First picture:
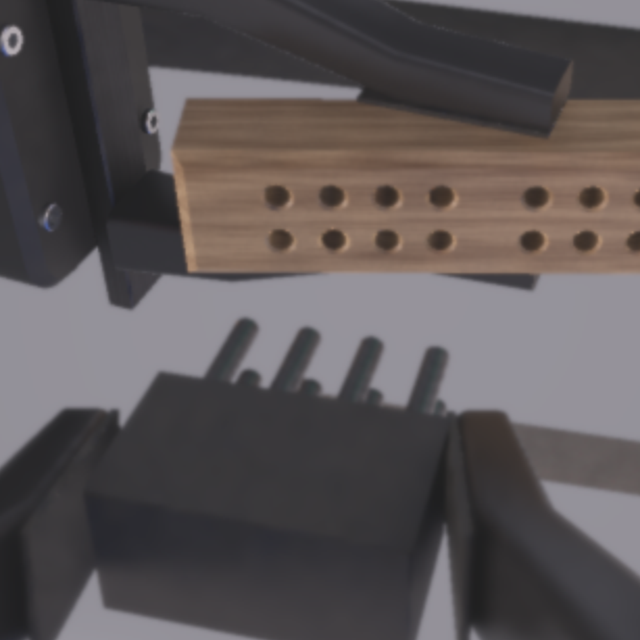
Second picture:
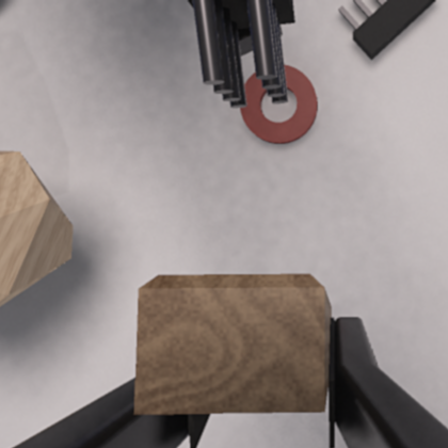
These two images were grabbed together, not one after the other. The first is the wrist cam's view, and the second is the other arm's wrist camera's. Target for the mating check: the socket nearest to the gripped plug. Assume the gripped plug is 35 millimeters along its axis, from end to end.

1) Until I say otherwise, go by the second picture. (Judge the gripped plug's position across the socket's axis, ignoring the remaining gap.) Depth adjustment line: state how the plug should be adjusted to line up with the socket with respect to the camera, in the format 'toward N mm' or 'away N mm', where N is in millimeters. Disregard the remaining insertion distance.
away 1.1 mm

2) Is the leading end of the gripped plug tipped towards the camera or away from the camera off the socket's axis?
away

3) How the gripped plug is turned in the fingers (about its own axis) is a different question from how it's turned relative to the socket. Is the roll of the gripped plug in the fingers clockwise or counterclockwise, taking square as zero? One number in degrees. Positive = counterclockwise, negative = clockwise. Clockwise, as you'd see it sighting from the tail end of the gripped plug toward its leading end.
-1

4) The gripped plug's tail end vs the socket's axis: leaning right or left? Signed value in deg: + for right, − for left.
-7

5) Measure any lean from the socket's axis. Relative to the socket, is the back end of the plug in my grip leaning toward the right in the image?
No

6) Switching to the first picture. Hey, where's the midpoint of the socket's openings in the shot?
[360, 220]

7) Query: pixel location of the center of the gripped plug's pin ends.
[341, 367]

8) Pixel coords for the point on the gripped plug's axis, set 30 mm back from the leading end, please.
[263, 543]

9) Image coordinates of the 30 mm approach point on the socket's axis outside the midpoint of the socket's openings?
[352, 360]

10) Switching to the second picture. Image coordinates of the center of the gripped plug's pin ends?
[251, 93]

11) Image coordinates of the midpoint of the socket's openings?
[259, 286]

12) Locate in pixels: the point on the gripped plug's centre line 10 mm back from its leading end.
[243, 33]

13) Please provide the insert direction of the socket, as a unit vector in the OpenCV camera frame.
[0.01, 0.99, -0.11]

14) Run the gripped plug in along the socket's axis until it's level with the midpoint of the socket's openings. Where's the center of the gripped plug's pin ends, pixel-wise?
[248, 285]

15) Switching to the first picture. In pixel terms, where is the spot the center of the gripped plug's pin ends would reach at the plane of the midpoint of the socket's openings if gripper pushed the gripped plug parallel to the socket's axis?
[350, 211]

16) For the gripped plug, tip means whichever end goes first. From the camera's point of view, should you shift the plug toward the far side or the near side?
The far side

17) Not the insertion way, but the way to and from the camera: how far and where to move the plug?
1.5 mm farther from the camera
